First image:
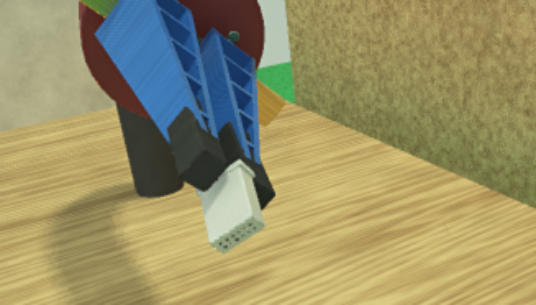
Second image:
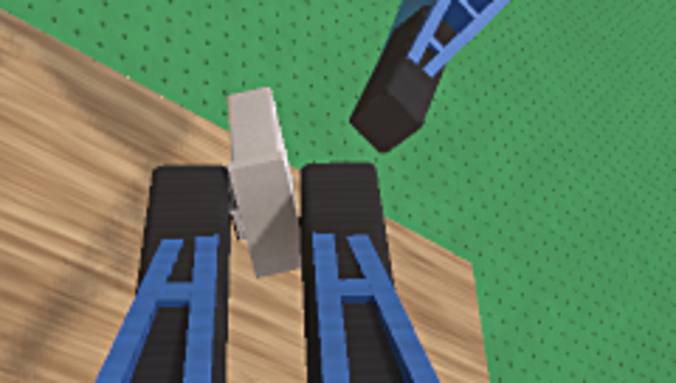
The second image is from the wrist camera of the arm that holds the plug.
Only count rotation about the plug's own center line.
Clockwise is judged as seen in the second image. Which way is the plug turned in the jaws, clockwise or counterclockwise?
Counterclockwise
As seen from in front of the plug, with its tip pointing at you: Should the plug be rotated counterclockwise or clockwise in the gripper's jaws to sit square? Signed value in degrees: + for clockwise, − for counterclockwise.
-11
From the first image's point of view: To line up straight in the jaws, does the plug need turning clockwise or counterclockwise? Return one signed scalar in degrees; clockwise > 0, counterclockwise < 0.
-11
